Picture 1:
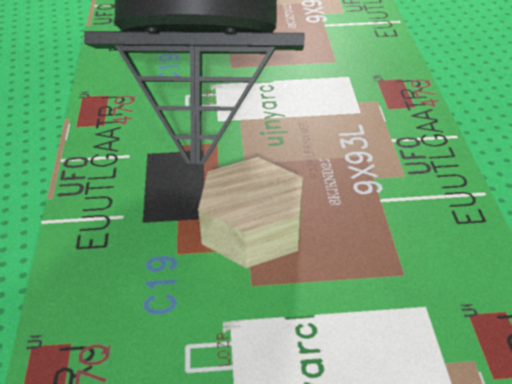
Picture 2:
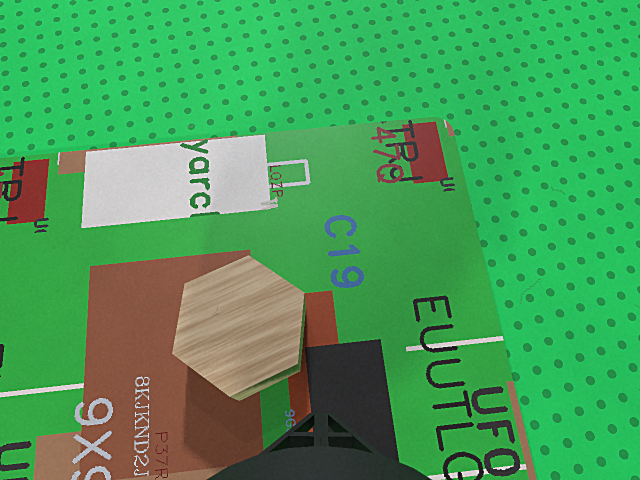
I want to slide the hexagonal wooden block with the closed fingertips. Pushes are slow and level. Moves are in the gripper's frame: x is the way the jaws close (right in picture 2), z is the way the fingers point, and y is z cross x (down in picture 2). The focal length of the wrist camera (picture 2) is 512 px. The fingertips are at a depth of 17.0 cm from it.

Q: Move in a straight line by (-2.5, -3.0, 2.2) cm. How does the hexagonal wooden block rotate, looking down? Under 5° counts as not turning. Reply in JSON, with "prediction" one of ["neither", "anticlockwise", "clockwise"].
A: {"prediction": "anticlockwise"}
